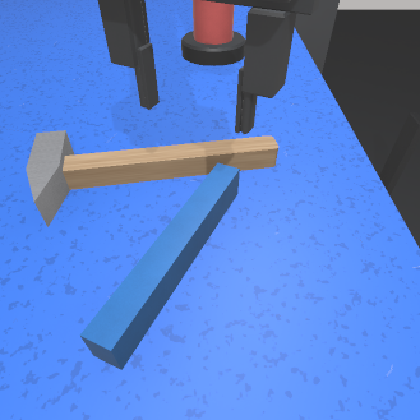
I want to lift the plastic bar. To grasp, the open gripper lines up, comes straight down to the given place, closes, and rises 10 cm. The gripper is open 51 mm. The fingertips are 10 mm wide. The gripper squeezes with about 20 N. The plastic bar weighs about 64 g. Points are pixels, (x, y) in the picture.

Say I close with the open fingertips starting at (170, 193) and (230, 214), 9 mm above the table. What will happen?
It's held firmly, and lifts cleanly.
